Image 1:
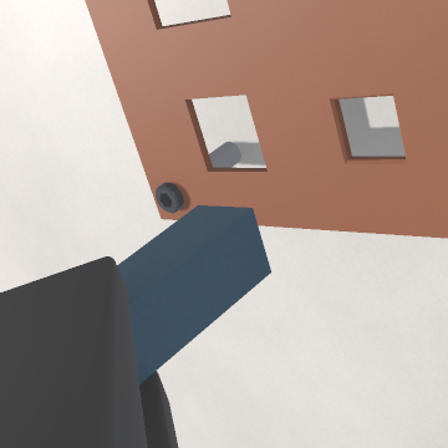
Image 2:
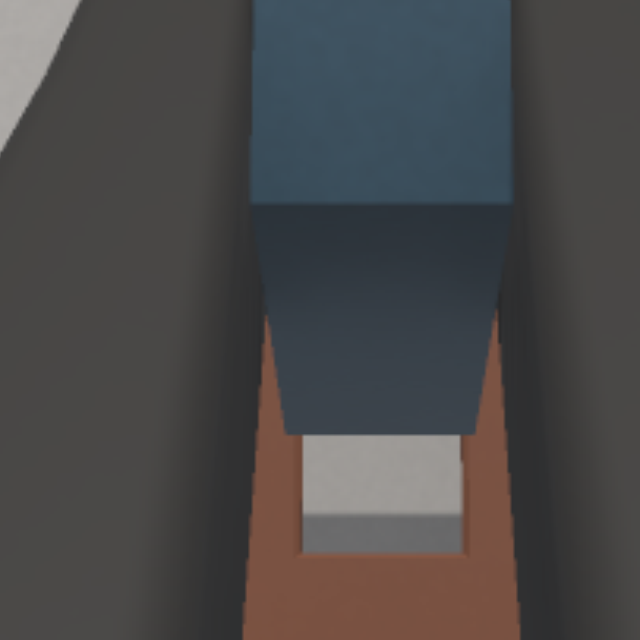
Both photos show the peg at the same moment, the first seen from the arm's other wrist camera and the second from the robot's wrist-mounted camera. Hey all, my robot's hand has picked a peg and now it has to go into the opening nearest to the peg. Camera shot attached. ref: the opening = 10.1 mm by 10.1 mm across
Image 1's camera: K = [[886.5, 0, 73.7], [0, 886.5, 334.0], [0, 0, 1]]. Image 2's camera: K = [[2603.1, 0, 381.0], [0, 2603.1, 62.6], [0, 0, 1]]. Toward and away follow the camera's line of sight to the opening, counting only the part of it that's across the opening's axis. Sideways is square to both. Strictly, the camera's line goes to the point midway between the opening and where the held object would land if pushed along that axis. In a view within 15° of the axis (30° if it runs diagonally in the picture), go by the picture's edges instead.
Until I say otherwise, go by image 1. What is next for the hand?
It's lined up and straight, so guide it straight in.
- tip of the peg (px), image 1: [234, 238]
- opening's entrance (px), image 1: [368, 130]
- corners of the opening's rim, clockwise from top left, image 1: [332, 100], [391, 96], [404, 160], [346, 161]
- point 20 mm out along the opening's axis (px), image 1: [289, 192]
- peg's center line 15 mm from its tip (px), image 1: [160, 296]
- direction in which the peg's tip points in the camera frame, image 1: [0.70, -0.54, 0.46]
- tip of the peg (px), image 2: [380, 343]
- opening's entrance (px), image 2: [381, 471]
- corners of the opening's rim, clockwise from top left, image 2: [302, 392], [461, 392], [462, 551], [301, 551]
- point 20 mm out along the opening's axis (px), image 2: [382, 399]
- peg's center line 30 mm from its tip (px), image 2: [381, 159]
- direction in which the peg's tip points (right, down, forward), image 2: [0.00, 0.35, 0.94]
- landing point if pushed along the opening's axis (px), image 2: [380, 471]
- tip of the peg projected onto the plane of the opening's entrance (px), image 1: [368, 131]
